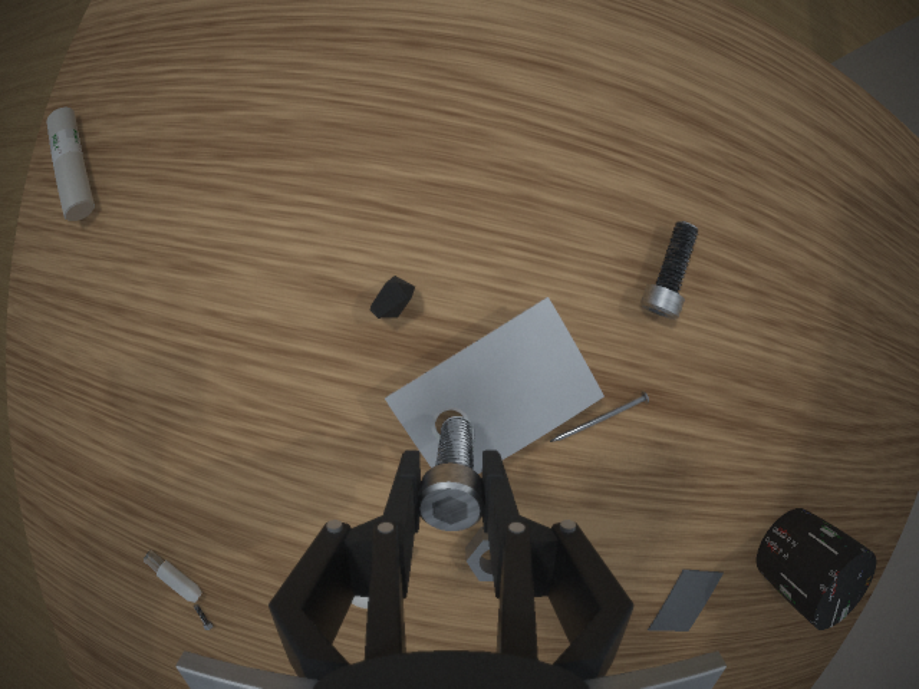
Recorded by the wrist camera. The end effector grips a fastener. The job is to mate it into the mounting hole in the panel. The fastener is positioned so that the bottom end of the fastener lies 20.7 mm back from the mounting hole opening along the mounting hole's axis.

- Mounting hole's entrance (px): (450, 426)
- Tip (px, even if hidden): (458, 429)
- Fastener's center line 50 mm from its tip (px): (451, 499)
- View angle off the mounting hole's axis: 17°
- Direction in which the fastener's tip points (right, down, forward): [0.06, -0.36, 0.93]
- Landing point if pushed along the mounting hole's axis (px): (457, 417)
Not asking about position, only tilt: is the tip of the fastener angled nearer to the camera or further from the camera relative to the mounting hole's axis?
Nearer
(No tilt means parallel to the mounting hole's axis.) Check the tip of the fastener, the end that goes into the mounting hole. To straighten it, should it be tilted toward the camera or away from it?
Away from it
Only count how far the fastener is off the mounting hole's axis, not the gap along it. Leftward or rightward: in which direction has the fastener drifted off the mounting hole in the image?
Rightward
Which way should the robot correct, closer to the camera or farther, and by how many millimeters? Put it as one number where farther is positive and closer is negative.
+4.5 mm
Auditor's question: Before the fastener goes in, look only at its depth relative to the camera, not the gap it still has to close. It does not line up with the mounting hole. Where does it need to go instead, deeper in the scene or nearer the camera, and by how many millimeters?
Deeper in the scene, 4.5 mm
